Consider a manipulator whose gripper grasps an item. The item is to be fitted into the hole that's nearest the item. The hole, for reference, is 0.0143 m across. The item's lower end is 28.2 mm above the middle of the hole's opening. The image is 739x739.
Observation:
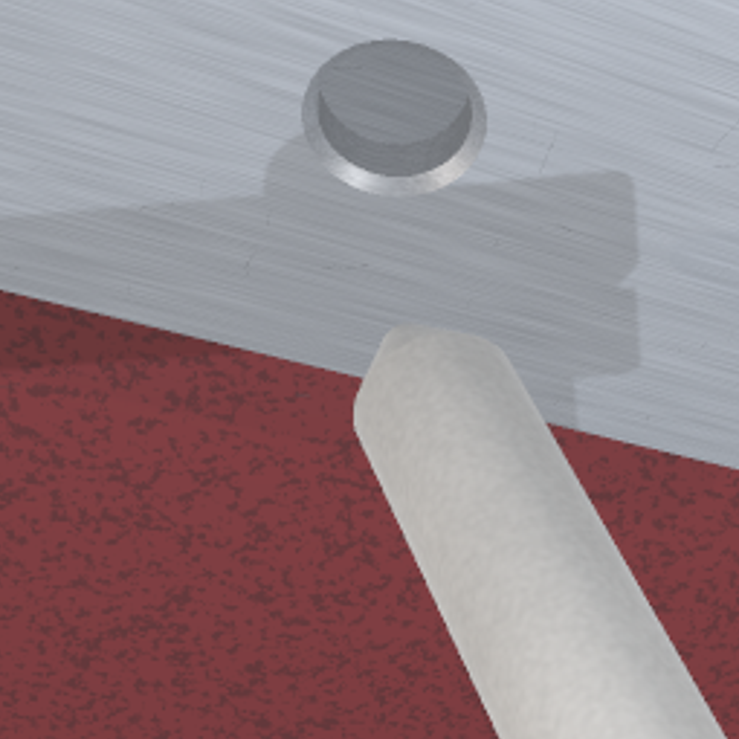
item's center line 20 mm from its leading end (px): (483,493)
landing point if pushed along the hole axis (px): (401,150)
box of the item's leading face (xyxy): [382, 323, 427, 361]
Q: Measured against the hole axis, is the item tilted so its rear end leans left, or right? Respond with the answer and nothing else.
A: right
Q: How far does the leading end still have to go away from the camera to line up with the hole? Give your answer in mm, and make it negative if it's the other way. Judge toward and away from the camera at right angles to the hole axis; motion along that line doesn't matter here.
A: -3
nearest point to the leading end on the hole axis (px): (398,312)
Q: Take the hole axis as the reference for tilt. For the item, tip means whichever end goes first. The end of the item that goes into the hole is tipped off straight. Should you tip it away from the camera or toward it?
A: toward
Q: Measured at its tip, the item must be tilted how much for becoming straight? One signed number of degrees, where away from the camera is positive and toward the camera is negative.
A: -2°
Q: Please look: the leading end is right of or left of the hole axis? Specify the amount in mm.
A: 1 mm right
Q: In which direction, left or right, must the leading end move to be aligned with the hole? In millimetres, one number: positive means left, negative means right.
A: 1
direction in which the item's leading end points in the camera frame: [-0.42, -0.67, 0.61]
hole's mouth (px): (395,120)
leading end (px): (404,342)
